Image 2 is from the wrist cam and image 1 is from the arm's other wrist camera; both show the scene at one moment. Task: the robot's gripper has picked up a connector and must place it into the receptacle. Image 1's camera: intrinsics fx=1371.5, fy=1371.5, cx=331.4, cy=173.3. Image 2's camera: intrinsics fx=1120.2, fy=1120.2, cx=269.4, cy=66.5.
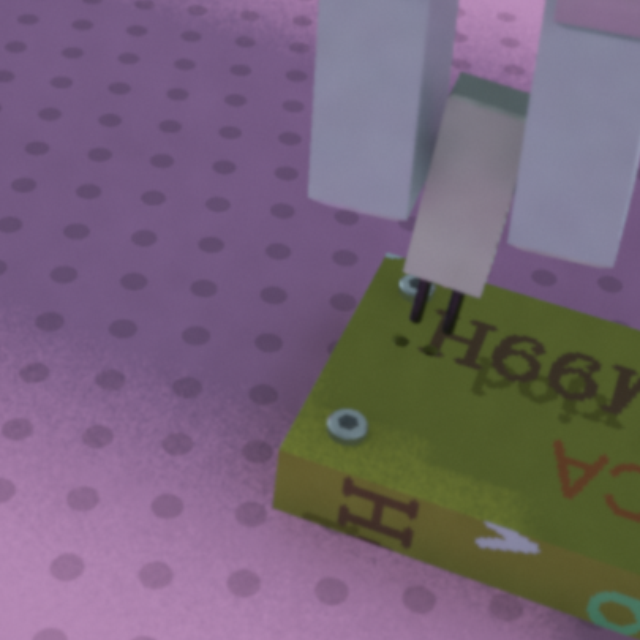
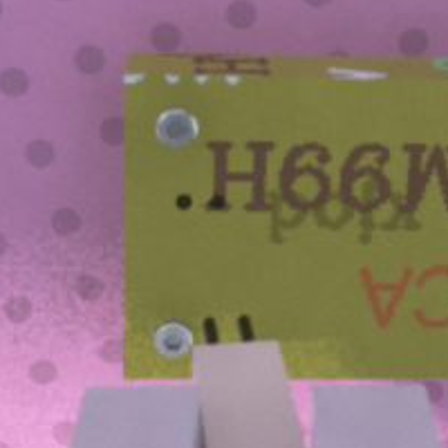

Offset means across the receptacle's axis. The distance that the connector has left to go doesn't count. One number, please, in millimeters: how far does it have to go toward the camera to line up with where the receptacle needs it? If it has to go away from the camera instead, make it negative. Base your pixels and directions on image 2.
+8.5 mm

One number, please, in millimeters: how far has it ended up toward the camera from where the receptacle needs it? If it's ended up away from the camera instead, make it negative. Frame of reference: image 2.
-8.5 mm

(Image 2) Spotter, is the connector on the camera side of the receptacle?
No

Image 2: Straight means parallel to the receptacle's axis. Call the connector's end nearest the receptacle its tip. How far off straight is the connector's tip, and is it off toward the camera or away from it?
2°, toward the camera

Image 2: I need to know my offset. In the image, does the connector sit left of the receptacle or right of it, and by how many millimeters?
Right of it, 2.2 mm

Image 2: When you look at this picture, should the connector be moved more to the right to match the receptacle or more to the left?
left

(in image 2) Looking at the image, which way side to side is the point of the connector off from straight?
Left

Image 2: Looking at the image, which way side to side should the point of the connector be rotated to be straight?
Right
